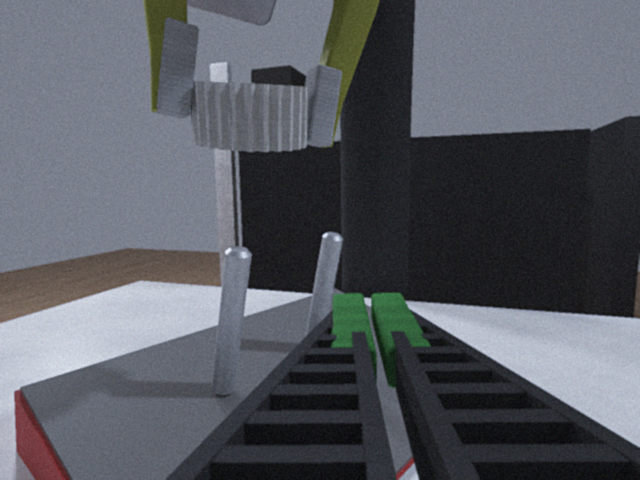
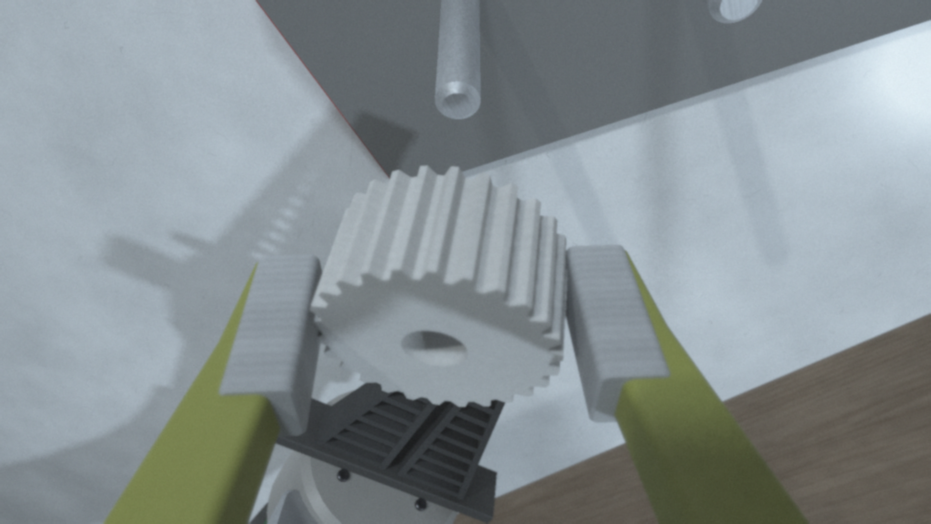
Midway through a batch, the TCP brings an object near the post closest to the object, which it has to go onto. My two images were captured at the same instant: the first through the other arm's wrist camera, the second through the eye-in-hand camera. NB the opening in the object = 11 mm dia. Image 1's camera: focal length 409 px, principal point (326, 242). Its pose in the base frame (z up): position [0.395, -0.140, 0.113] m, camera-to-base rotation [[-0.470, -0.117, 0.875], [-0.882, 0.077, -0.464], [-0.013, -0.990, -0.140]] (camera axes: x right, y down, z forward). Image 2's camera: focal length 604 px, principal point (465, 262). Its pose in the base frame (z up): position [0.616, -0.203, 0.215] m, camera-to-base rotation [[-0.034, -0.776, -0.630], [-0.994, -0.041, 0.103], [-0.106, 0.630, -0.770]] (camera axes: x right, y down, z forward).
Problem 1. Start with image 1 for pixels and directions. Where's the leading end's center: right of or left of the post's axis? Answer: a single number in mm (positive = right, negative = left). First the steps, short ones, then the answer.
Leading end at (251, 144), post at (239, 249)
Gap along the axis ≈ 42.2 mm
Pushed straight on, it lands at (239, 249)
Its miss has a component of 0.1 px right
Scale that way ≈ 2.52 px/mm
Offset = 0.1 / 2.52 = 0.0 mm
So: 0.0
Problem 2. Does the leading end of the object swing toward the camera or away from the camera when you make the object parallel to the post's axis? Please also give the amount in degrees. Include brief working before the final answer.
If it were straight, the object would be seen about 85° from end-on
It's seen about 83° from end-on
Its rear end leans 85 - 83 = 2° toward the camera, so its leading end points away from the camera
So: toward, 2°
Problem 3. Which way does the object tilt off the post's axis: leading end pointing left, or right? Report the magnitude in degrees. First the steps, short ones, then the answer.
Leading end at (251, 144)
20 mm back along its center line: (250, 87)
If it were straight, that would be at (257, 88)
The difference has a component of 7.4 px left
At about 2.85 px/mm, that's 7.4 / 2.85 = 2.6 mm
Its rear end leans asin(2.6 / 20) = 7° that way, so its leading end points right
So: right, 7°
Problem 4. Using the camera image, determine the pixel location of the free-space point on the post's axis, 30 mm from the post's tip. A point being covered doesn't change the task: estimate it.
(247, 176)
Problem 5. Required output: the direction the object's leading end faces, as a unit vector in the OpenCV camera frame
[-0.05, 0.94, 0.34]
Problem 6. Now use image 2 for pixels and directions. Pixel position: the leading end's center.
(453, 250)
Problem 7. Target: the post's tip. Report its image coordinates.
(457, 105)
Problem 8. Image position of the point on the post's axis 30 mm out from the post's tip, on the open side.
(455, 201)
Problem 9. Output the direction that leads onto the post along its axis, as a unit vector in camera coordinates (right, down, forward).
[0.01, -0.79, 0.62]
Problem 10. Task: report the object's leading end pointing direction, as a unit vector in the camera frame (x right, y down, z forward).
[0.14, -0.78, 0.61]
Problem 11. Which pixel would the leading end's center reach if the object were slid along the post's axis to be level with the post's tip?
(457, 106)
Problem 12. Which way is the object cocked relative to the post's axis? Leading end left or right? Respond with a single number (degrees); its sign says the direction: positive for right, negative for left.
8
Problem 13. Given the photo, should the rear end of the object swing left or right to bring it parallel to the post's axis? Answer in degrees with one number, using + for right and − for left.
8
